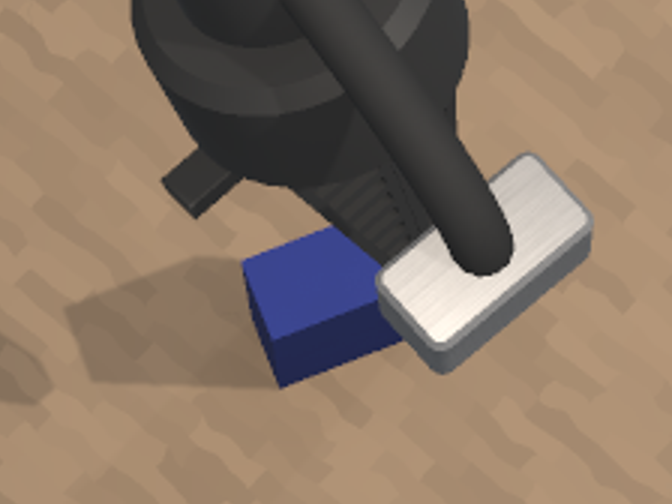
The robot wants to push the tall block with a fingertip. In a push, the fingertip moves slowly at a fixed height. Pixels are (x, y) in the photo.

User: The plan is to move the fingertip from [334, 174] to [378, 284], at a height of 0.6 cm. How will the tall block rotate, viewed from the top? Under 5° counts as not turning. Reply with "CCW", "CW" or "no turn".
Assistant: CW
